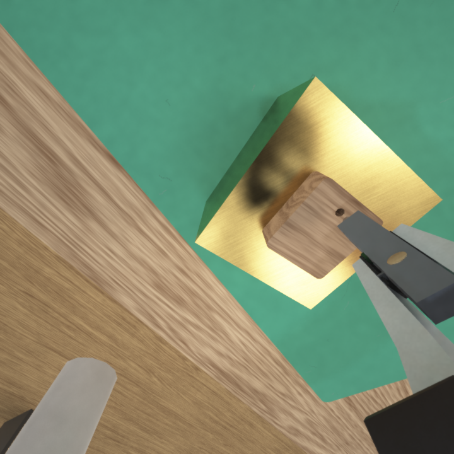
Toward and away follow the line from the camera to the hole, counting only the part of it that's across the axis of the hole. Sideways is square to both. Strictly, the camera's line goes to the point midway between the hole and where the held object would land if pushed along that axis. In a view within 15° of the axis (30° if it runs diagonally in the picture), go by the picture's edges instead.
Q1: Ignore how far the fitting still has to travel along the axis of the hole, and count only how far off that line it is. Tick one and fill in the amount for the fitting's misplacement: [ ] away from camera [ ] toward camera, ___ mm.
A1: Toward camera, 2.1 mm
